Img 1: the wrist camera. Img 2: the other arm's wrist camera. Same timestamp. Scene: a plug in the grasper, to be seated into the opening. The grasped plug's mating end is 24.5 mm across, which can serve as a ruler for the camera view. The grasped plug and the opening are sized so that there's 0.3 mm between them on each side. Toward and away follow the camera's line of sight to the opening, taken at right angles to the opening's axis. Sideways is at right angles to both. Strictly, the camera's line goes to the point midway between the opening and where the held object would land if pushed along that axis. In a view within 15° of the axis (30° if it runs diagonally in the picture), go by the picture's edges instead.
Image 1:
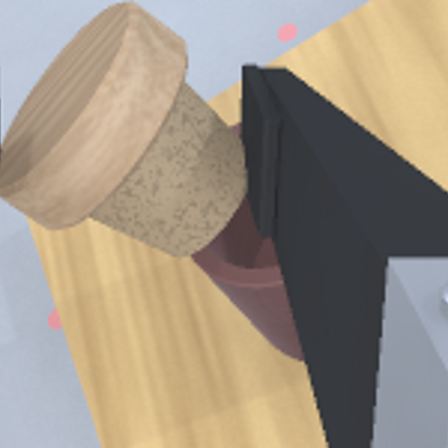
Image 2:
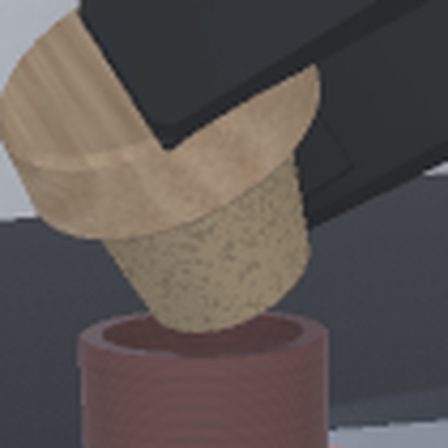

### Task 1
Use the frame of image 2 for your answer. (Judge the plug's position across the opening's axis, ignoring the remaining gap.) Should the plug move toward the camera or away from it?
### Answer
away
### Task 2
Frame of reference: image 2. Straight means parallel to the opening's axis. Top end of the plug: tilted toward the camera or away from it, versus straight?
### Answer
Toward
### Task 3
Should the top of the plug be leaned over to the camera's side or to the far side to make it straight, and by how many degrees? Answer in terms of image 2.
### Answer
To the far side, 26 degrees.
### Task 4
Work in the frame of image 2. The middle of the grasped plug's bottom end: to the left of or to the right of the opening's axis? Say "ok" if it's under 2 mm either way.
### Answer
Right
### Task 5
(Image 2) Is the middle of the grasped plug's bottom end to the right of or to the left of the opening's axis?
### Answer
Right
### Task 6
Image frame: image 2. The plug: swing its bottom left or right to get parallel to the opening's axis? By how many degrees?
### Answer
18° left
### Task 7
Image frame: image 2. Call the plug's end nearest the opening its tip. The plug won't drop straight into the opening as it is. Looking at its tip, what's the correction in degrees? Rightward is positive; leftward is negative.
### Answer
-18°
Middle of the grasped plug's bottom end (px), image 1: (208,199)
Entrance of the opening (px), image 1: (265,194)
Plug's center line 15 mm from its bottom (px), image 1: (132,145)
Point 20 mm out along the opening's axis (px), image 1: (216,128)
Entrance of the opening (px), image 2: (203,331)
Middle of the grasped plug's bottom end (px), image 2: (227,273)
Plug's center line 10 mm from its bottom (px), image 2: (198,202)
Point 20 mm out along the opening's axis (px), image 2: (199,157)
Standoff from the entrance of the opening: 8.0 mm
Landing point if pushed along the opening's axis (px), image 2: (228,342)
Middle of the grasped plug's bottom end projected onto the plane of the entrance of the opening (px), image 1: (228,223)
